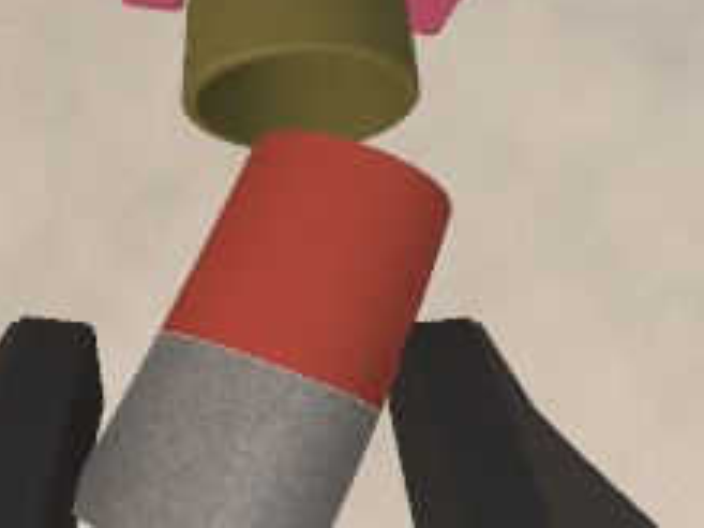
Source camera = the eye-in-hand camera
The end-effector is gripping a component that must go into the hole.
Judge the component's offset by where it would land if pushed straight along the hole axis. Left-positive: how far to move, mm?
5.7 mm

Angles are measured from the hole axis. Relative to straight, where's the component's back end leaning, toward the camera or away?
It's leaning toward the camera.

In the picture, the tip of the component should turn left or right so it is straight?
left
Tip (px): [350, 183]
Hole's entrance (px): [301, 106]
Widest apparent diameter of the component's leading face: 209 px
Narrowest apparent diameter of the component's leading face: 79 px
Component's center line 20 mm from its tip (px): [290, 327]
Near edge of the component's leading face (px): [353, 137]
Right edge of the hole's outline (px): [406, 98]
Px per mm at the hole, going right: 7.8
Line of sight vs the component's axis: 68°
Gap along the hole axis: 10.7 mm
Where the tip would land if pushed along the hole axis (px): [345, 108]
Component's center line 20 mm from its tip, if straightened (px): [361, 337]
